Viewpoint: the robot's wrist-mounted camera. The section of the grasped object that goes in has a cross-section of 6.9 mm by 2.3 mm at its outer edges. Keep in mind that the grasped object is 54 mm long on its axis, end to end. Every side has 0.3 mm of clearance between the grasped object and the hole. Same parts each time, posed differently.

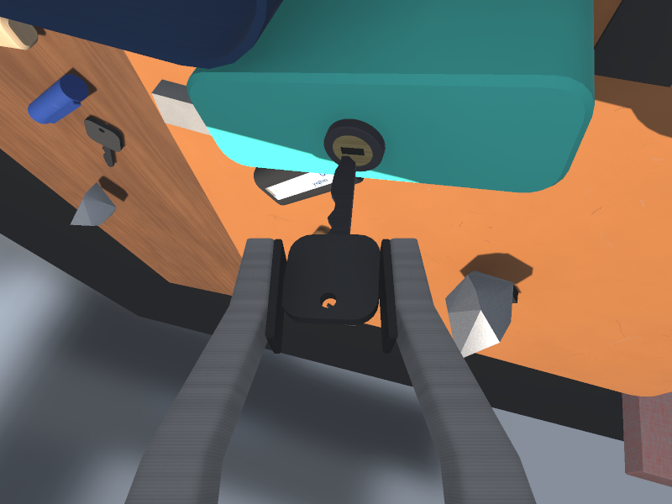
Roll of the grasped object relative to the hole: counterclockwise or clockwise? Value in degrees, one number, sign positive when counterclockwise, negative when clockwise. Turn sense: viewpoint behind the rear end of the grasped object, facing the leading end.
-4
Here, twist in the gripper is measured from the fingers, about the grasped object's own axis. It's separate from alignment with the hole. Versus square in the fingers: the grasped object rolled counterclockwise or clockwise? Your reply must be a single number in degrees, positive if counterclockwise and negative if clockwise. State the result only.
+8
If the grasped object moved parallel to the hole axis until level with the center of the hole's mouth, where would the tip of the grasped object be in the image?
x=348, y=152

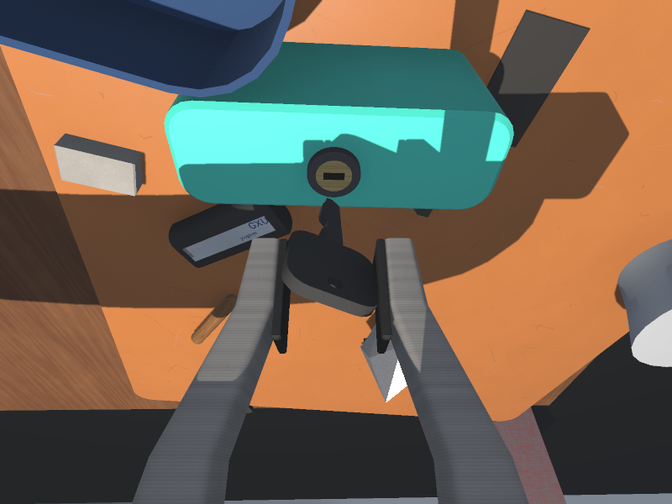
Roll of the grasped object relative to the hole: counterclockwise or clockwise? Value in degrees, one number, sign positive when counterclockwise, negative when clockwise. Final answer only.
-24
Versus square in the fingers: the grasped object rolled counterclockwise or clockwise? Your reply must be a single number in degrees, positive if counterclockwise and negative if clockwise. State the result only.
-26
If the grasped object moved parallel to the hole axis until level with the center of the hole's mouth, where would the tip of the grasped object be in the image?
x=328, y=183

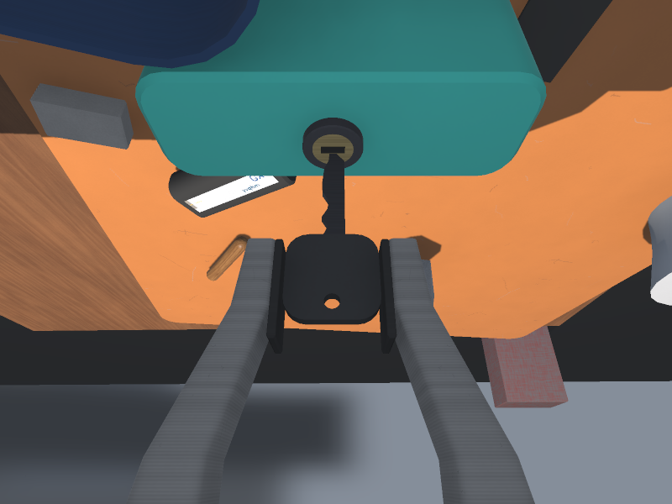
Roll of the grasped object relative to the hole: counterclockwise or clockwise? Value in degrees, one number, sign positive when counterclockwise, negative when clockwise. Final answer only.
0
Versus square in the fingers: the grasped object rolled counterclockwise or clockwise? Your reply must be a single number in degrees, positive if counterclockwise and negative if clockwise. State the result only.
0
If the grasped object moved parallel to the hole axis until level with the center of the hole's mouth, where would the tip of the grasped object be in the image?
x=332, y=149
